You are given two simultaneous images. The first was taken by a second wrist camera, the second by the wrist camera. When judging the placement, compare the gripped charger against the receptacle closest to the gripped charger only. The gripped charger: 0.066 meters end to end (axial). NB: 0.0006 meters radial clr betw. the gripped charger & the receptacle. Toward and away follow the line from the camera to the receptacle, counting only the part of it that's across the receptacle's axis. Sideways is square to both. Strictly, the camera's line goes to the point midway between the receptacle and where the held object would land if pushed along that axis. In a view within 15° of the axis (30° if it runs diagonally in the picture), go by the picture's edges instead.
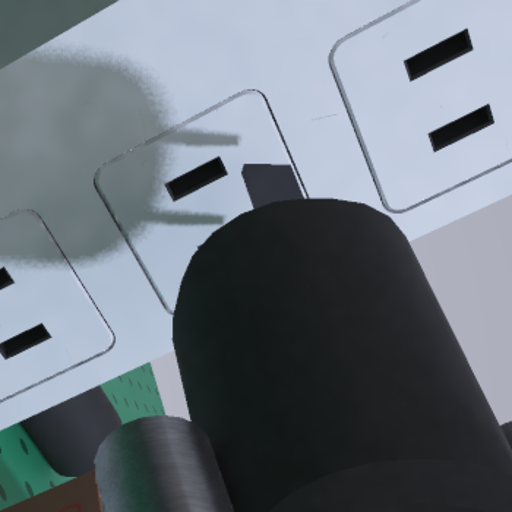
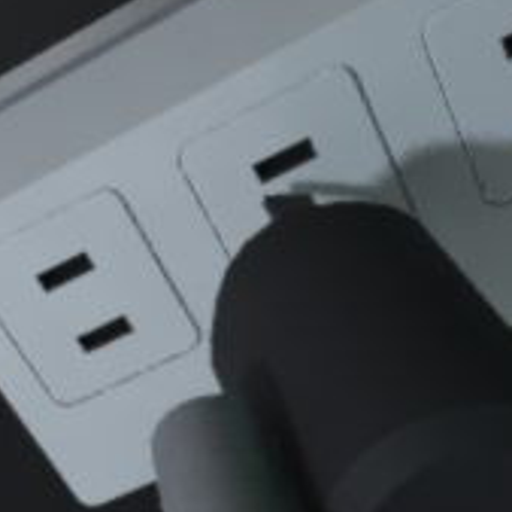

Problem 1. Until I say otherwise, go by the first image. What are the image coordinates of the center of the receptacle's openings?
(212, 211)
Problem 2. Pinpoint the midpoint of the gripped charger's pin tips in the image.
(254, 206)
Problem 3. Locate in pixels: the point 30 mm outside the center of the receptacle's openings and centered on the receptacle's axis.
(271, 339)
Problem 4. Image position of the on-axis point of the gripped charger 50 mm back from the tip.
(346, 470)
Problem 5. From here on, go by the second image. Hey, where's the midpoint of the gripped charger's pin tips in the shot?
(277, 240)
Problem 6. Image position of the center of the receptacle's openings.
(302, 196)
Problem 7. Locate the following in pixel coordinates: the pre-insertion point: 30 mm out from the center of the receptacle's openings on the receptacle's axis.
(357, 312)
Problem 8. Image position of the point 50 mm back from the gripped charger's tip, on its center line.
(410, 456)
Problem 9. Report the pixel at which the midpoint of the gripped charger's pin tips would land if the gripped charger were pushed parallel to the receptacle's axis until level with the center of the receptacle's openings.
(270, 222)
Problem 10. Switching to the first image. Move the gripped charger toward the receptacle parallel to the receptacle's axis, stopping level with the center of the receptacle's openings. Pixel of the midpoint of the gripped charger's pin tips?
(244, 186)
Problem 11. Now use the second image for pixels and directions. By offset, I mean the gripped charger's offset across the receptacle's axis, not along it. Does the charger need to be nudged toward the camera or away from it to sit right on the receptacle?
Toward it
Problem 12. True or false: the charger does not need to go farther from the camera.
True
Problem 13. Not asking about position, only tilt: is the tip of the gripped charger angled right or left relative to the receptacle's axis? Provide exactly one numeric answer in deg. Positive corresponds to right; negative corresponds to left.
-4.5
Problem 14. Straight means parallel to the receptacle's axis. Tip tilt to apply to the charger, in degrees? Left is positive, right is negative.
-4.5°
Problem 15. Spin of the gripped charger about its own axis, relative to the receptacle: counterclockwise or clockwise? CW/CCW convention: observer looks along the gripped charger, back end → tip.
Clockwise
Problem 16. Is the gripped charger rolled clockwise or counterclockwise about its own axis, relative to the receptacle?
Clockwise
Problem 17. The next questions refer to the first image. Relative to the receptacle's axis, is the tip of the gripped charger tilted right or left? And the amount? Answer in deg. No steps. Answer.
Right, 4.5 deg
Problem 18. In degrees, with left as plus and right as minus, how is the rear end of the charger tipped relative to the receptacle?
+4.5°
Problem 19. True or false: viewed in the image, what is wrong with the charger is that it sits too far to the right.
True
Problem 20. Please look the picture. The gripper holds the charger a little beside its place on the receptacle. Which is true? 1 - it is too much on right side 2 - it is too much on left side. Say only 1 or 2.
1
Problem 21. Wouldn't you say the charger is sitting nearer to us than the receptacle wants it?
Yes
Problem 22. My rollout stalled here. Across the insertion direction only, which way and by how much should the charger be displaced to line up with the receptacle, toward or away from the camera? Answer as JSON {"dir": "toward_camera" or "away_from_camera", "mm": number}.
{"dir": "away_from_camera", "mm": 1.4}
